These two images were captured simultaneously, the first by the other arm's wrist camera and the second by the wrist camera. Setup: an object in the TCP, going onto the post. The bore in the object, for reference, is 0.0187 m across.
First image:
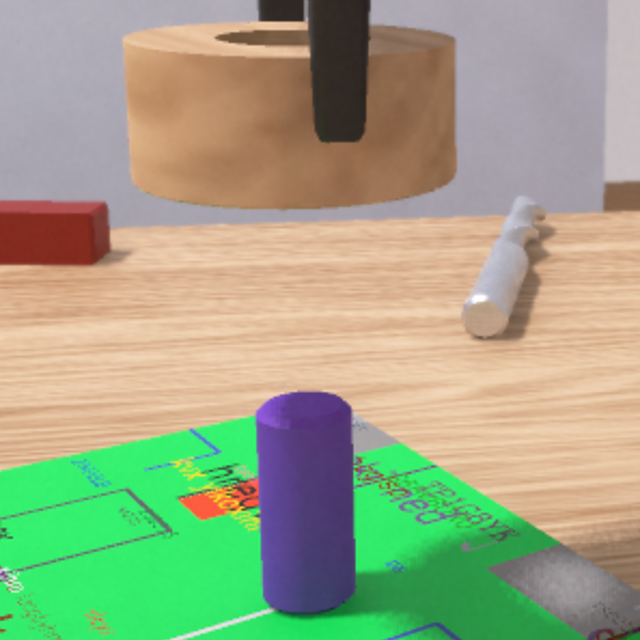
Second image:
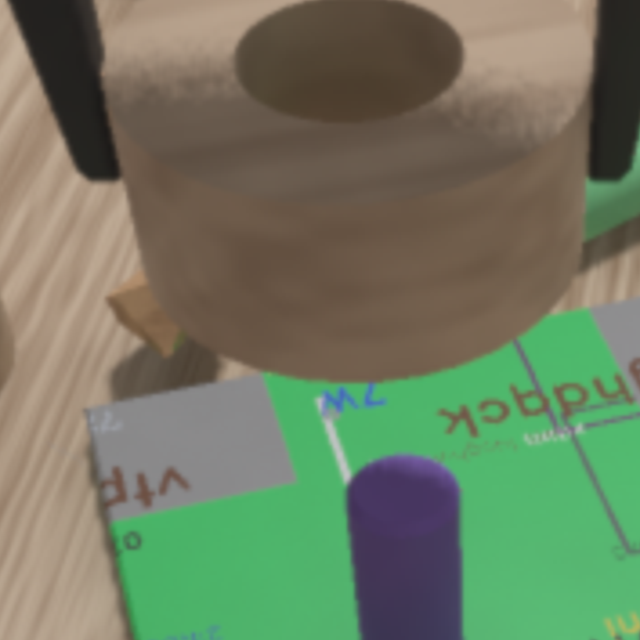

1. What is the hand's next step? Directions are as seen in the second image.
It's lined up and straight, so push it straight on.
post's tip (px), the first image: (303, 404)
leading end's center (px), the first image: (298, 175)
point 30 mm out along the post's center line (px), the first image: (296, 182)
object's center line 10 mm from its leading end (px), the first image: (295, 95)
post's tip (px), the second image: (402, 488)
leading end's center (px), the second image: (363, 237)
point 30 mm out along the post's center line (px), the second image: (387, 250)
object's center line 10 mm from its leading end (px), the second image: (355, 136)
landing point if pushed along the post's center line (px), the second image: (382, 487)
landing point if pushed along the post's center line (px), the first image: (305, 409)

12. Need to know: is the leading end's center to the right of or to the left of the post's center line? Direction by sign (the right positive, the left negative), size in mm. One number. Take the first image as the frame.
0.2
